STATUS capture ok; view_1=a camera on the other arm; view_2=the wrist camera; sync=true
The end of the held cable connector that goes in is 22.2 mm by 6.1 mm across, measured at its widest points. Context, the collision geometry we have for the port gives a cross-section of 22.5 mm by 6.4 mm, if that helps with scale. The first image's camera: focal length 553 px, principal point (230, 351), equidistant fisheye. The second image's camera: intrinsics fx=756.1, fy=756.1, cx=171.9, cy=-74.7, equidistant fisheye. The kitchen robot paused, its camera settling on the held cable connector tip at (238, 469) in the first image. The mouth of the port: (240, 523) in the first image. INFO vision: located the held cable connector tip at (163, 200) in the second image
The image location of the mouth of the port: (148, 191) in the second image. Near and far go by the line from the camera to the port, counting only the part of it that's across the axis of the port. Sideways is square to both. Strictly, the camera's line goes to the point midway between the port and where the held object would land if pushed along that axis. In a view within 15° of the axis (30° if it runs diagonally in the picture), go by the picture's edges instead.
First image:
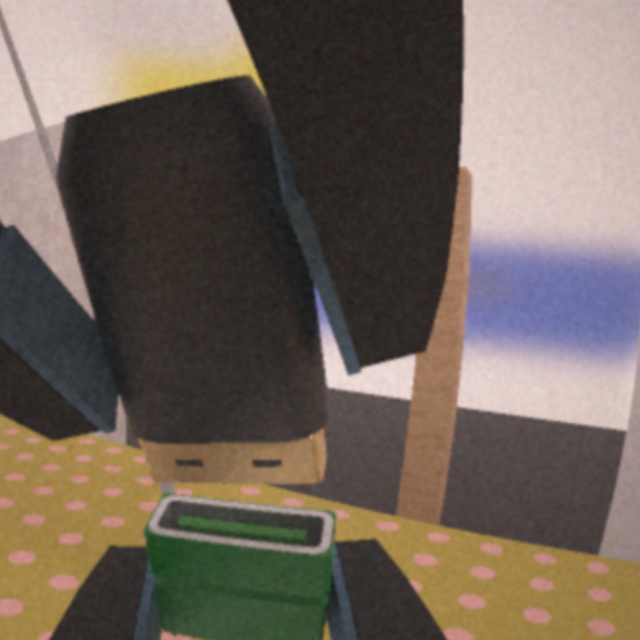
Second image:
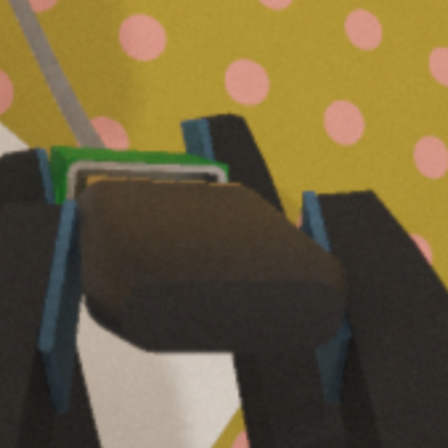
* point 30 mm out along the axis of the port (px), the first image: (230, 314)
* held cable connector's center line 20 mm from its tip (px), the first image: (205, 326)
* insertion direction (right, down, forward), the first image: [0.05, 0.92, 0.40]
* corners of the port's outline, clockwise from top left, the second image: (75, 167), (219, 173), (217, 213), (73, 209)
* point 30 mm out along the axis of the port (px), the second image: (210, 226)
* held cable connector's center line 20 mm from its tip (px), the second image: (186, 239)
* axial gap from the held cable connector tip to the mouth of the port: 9.3 mm
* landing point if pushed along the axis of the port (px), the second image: (148, 191)
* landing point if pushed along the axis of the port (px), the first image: (240, 523)
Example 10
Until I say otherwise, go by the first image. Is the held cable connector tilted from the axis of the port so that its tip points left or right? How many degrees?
8° right
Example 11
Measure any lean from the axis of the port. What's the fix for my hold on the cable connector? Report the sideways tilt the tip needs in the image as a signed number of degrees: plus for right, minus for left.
-8°
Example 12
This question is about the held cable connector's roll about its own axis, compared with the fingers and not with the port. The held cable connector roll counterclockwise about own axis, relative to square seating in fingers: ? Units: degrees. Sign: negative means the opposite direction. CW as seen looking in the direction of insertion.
-7
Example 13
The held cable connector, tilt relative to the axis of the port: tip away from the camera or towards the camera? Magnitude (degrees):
3° away
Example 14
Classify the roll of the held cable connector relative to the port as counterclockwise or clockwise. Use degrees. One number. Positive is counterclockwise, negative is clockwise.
0
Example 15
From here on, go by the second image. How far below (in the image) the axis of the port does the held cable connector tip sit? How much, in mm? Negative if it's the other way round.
0.0
